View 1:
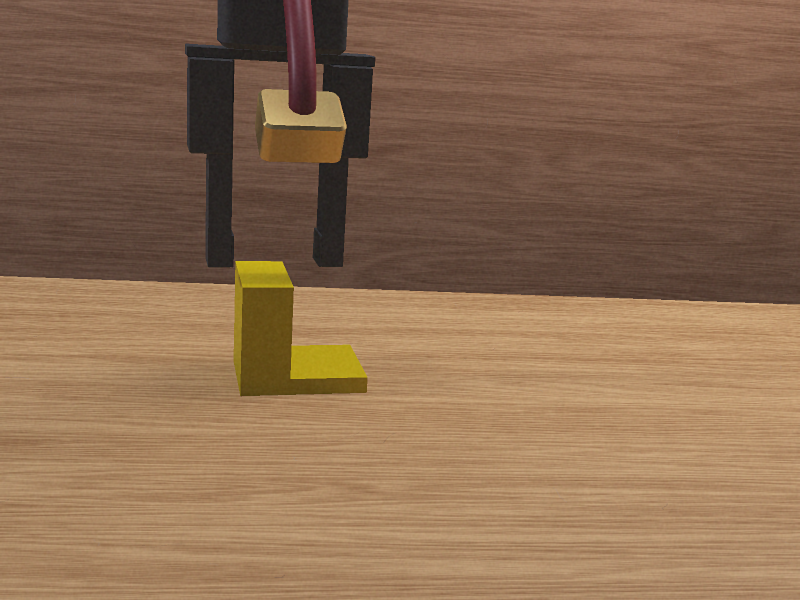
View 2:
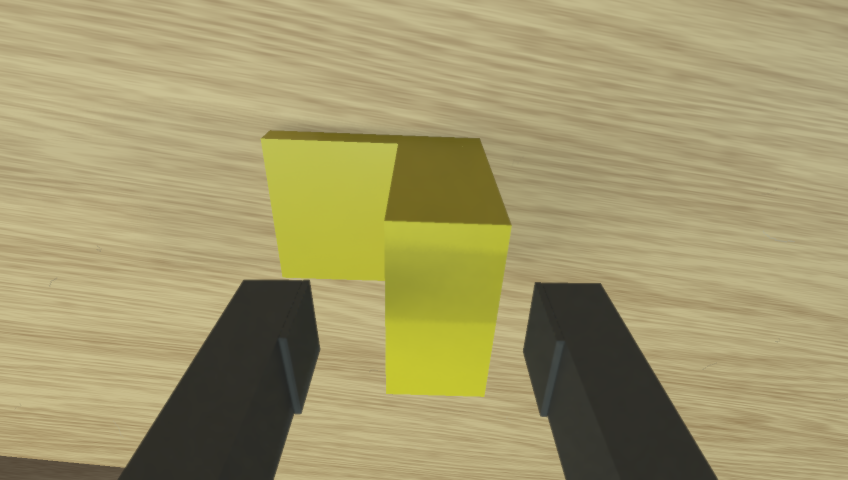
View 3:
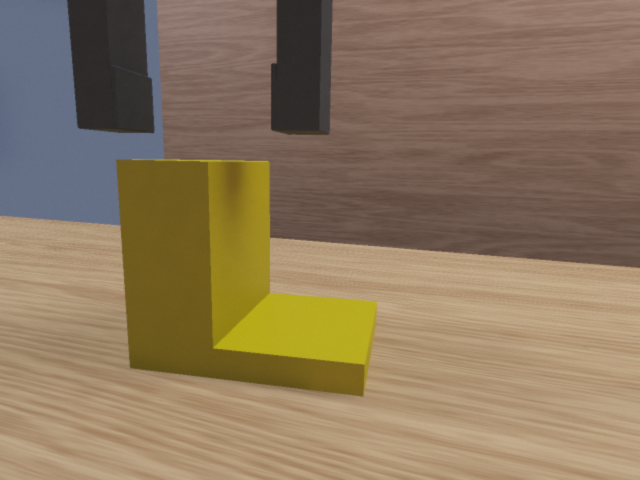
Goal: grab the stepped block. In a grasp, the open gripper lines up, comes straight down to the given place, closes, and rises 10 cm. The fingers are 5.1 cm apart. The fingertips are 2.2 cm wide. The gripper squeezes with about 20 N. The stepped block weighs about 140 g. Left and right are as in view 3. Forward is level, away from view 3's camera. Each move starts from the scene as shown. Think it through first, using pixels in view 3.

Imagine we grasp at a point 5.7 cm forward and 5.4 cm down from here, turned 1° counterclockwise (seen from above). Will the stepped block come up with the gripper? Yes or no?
Open fingertips: [190, 249] and [290, 254]
Their height above the table: 2.5 cm
Way in: clear.
Between the pads: nothing. They close 0.5 cm to the side of it.
Answer: No

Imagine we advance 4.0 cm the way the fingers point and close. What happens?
Open fingertips: [144, 243] and [279, 251]
Their height above the table: 3.9 cm
Way in: clear.
The fingers overlap it by 3.0 cm from their tips.
Width at the pads: 2.9 cm
Once gripped, the pads press on it head-on.
Weight: about 140 g
Center of mass: [227, 268], 1.3 cm horizontally from the middle of where it's gripped
The pads can hold that.
Answer: It's held firmly, and lifts cleanly.

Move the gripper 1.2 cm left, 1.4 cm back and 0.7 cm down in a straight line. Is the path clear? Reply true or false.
Path of the gripper's tip: [207, 132] to [156, 153]
Height above the table: 7.9 cm to 7.1 cm
Nothing is in the way.
Answer: true

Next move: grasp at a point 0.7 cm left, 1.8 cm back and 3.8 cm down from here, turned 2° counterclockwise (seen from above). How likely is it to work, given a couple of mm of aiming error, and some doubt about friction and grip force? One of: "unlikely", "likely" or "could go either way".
Open fingertips: [98, 249] and [251, 257]
Their height above the table: 4.0 cm
Way in: clear.
The fingers overlap it by 2.9 cm from their tips.
Width at the pads: 2.9 cm
Once gripped, the pads press on it head-on.
Weight: about 140 g
Center of mass: [227, 268], 2.7 cm horizontally from the middle of where it's gripped
The pads can hold that.
Answer: likely

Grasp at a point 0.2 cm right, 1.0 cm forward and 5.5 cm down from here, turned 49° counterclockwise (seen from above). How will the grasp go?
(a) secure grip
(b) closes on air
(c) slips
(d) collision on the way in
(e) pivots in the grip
Open fingertips: [156, 292] and [278, 271]
Their height above the table: 2.3 cm
Way in: a finger hits the stepped block at [143, 160].
Answer: d
